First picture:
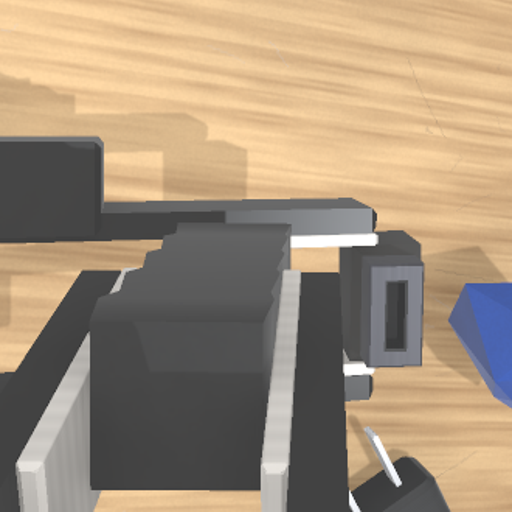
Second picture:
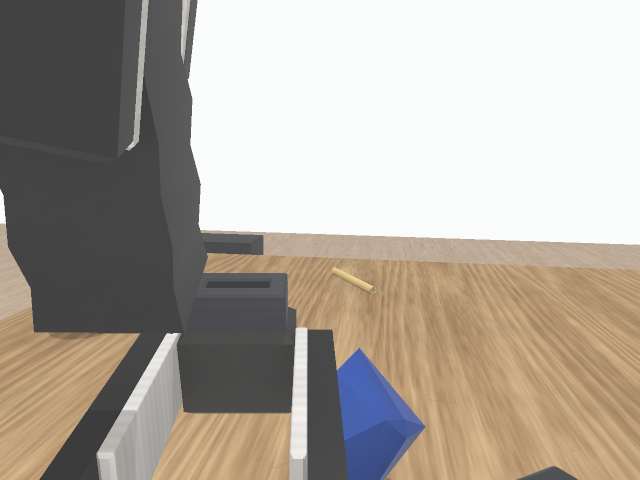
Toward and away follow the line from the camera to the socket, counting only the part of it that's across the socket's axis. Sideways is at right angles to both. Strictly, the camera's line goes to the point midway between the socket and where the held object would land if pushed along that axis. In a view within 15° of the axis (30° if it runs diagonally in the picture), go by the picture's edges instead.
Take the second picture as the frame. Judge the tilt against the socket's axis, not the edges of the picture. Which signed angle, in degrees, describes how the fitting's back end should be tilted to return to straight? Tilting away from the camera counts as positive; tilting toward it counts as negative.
+7°

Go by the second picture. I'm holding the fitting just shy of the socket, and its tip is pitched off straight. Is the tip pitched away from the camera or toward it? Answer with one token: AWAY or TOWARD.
AWAY

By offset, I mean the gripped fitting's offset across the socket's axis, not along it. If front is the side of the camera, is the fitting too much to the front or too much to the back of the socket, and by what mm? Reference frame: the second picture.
Too much to the front, 22.4 mm.

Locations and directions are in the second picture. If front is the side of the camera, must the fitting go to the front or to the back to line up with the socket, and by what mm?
To the back, 22.4 mm.

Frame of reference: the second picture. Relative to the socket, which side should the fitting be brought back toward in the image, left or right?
Right
